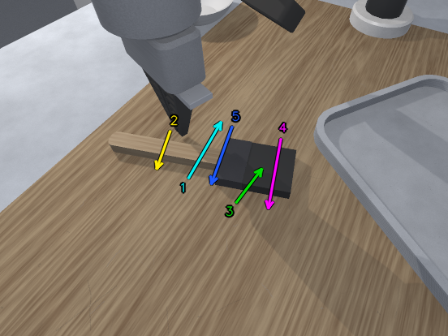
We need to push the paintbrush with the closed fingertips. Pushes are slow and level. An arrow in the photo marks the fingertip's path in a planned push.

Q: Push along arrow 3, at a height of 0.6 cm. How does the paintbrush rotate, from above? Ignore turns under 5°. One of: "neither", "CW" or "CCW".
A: CCW
